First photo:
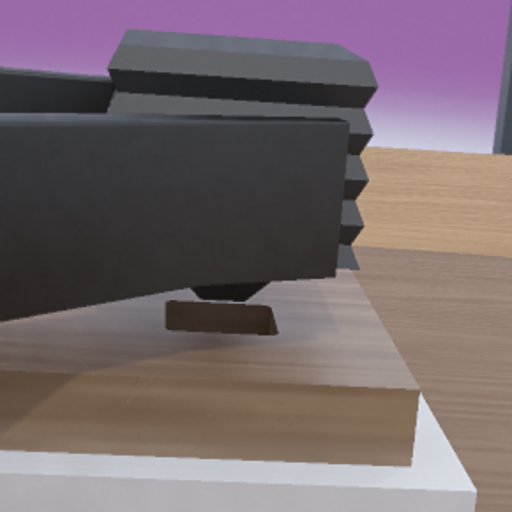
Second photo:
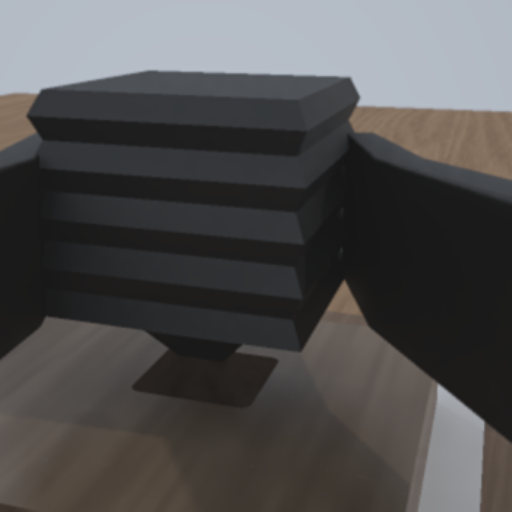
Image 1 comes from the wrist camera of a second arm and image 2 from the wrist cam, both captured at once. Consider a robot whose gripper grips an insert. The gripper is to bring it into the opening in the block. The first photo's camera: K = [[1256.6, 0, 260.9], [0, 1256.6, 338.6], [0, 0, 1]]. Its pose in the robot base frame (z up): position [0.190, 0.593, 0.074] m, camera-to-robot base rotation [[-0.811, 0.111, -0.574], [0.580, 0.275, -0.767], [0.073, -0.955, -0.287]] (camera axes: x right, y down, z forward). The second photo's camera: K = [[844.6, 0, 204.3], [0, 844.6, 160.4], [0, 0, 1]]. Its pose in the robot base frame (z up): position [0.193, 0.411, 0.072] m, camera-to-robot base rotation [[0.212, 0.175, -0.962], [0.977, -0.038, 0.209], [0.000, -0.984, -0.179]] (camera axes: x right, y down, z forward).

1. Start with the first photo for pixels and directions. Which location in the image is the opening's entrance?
[220, 317]
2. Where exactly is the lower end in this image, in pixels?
[221, 294]
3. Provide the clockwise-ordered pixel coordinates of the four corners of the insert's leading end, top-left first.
[198, 287], [242, 290], [245, 302], [199, 299]
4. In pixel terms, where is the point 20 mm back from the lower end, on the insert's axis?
[230, 168]
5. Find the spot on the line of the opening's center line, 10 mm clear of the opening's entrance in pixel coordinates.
[224, 255]
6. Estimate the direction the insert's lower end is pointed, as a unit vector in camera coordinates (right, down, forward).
[-0.07, 0.95, 0.29]
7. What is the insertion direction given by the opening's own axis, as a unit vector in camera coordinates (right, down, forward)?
[-0.07, 0.96, 0.29]
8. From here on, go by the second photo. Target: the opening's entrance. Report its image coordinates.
[207, 373]
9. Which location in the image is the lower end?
[208, 349]
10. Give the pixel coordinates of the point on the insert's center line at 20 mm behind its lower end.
[209, 215]
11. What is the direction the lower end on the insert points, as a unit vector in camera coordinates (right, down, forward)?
[-0.01, 0.98, 0.18]
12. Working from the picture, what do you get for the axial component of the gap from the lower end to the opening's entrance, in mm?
3.7
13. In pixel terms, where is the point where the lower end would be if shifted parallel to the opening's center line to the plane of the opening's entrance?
[208, 373]
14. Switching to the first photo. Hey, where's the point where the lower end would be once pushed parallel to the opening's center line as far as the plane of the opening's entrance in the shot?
[220, 317]
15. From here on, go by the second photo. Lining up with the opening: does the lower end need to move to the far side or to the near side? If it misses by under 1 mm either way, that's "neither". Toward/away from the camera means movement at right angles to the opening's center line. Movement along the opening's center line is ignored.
neither
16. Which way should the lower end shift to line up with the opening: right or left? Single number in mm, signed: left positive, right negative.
0.1
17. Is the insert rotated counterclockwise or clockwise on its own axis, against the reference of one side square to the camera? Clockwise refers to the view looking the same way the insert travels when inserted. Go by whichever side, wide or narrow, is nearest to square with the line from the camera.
Clockwise
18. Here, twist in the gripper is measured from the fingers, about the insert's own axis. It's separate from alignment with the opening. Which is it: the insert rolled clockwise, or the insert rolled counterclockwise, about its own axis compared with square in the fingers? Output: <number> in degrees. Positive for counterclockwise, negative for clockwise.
-19
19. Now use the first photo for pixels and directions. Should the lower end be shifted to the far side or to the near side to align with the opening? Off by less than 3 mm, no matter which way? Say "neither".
neither
